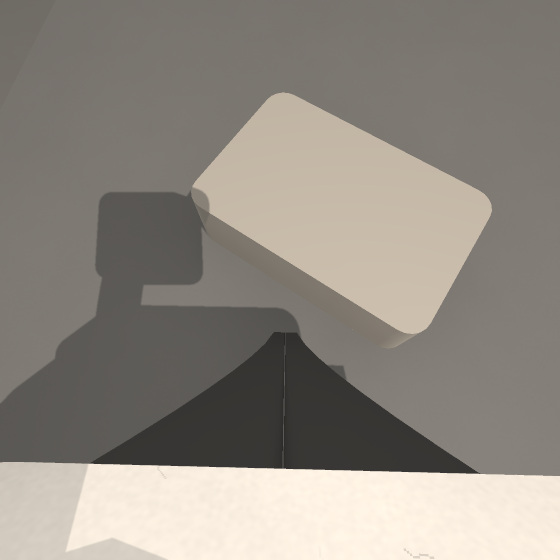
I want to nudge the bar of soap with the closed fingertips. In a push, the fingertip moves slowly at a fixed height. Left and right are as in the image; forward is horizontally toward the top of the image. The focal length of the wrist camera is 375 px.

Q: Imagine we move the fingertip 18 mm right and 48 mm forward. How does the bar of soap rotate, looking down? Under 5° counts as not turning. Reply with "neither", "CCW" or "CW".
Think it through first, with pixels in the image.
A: The push goes from (285, 337) to (335, 202).
In the image, it goes mostly up.
The center of mass is at (334, 217). Projected to the push's height, it's at (336, 210).
The push's line passes through the center of mass.
Pushing up, through the center of mass, slides it with almost no turn.
Answer: neither
